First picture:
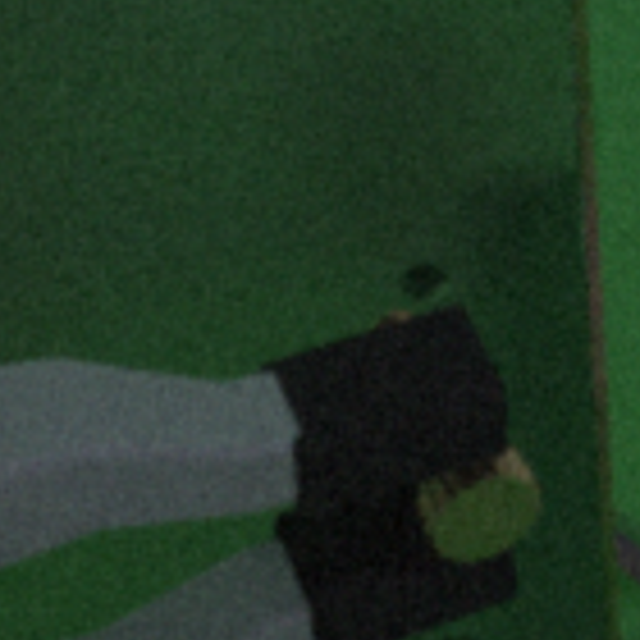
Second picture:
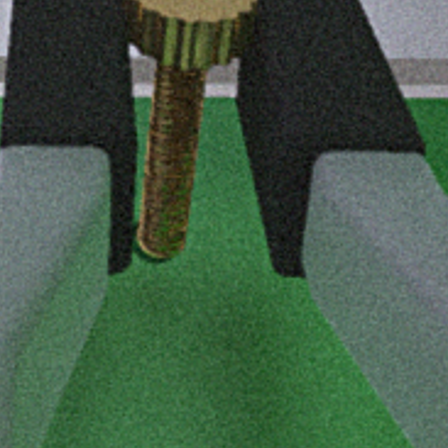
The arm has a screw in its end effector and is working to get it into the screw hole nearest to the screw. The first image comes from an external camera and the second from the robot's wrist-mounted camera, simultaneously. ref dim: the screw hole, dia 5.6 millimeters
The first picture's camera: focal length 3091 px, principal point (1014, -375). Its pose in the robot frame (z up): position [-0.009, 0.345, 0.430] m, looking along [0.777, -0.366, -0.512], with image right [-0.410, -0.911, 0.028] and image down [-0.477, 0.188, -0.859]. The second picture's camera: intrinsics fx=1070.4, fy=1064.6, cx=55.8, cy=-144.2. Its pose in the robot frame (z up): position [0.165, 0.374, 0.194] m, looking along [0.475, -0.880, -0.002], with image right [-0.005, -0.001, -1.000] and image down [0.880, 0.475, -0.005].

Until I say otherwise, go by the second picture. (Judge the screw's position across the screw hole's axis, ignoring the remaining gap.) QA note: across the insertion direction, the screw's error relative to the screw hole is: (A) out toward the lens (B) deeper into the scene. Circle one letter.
A

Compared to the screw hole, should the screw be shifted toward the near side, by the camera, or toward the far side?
Toward the far side, 3 mm.

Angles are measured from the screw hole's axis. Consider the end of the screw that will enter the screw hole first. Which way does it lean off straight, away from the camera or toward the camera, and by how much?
Toward the camera, 19.7°

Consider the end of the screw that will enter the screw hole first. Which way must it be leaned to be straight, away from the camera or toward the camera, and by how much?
Away from the camera, 19.7°

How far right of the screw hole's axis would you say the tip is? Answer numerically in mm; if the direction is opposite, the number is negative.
1

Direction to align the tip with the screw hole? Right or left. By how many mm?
Left, 1 mm
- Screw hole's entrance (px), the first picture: (424, 284)
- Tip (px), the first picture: (393, 326)
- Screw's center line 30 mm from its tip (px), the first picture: (485, 514)
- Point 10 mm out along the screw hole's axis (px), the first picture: (423, 346)
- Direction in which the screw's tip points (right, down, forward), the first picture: [-0.47, -0.50, 0.73]
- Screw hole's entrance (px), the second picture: (154, 238)
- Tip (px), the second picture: (161, 241)
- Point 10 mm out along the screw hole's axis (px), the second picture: (160, 193)
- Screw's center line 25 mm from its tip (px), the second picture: (184, 37)
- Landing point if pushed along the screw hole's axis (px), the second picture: (157, 269)
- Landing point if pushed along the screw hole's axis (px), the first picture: (394, 287)
